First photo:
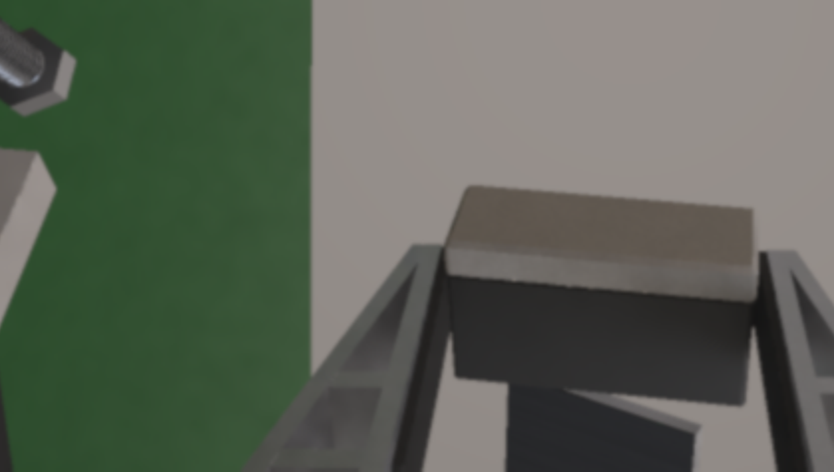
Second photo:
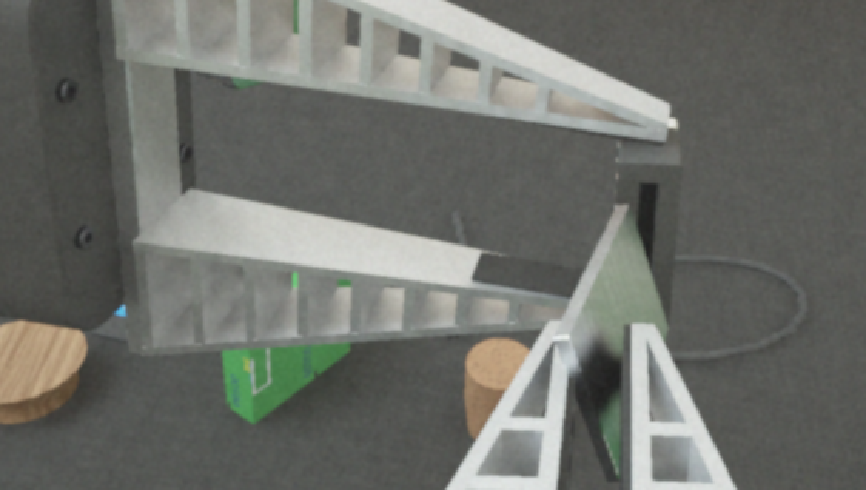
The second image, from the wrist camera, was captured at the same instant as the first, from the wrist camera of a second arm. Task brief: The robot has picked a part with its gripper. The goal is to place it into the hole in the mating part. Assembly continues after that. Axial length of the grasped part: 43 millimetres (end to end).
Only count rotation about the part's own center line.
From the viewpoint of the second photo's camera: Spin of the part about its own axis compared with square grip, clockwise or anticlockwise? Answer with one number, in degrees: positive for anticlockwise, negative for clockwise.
19
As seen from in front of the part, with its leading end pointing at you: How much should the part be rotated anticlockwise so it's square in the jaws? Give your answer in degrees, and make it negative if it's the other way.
19
